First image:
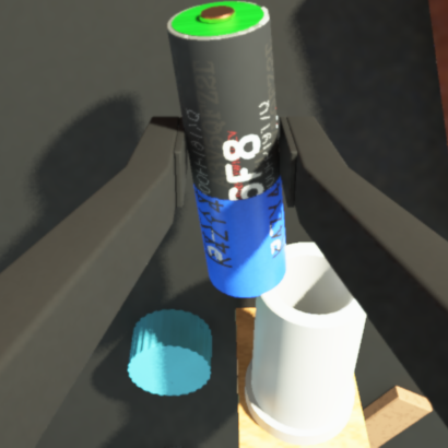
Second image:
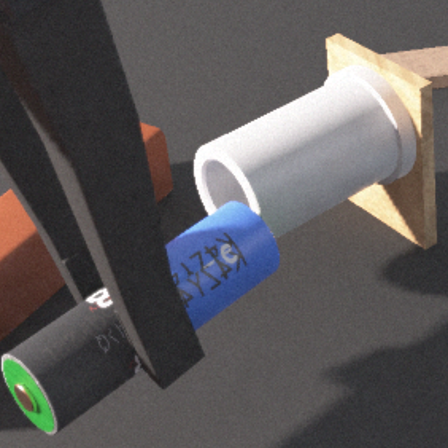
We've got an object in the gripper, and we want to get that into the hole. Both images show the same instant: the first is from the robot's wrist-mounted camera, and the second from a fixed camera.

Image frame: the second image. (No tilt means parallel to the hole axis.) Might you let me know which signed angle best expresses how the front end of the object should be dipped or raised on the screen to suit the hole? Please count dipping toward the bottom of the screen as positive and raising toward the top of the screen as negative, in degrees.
+6°
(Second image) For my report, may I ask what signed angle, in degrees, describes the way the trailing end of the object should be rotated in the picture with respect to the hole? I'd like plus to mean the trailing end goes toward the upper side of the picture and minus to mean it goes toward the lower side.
+6°
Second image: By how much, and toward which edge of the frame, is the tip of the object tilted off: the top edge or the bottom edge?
6° toward the top edge
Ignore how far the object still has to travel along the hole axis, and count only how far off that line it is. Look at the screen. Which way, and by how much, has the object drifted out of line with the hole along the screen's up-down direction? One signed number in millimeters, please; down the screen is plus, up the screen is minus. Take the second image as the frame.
+12 mm
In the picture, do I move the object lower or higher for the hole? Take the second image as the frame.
Move it higher in the picture.
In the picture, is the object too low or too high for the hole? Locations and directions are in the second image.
It's too low in the picture.
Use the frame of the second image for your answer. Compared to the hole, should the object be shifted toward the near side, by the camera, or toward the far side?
Toward the far side, 14 mm.
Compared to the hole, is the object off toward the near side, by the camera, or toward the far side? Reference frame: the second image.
Toward the near side, 14 mm.
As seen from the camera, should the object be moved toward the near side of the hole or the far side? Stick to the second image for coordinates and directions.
far
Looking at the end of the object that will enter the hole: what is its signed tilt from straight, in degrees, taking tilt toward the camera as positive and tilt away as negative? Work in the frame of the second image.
-4°
